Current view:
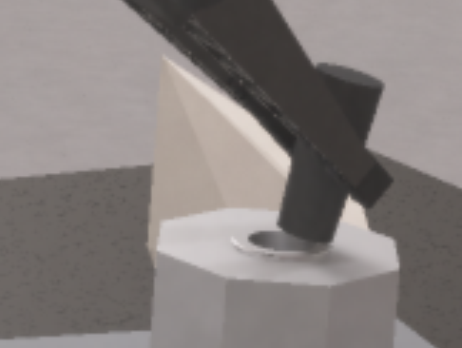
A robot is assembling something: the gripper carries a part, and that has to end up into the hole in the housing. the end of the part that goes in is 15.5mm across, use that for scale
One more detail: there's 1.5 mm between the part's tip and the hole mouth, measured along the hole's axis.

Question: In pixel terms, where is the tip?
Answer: (304, 231)

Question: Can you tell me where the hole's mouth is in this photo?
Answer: (282, 240)

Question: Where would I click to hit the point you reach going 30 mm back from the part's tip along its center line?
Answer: (340, 108)

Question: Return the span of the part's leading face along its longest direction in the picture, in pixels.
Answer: 59 px

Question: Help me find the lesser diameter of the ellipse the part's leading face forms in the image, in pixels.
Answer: 15 px

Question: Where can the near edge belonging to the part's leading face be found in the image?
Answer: (304, 239)

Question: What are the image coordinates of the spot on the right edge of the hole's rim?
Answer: (316, 243)

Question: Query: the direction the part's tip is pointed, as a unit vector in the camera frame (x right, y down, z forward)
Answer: [-0.27, 0.96, 0.08]

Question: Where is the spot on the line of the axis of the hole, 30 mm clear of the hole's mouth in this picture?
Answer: (292, 112)

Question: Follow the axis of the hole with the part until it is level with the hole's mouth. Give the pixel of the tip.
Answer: (304, 238)

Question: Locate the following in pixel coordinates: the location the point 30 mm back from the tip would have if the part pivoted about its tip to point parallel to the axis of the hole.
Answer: (314, 104)

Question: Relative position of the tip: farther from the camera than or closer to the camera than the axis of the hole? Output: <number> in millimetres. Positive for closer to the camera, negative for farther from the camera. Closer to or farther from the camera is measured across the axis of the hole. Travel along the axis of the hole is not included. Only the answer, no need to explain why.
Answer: -3.6

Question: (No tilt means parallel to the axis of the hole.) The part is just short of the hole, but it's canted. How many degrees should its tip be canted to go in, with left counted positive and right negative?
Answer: -11°

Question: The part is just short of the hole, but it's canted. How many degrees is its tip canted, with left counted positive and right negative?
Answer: +11°

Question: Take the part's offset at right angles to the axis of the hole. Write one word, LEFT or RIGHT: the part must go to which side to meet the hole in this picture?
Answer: LEFT
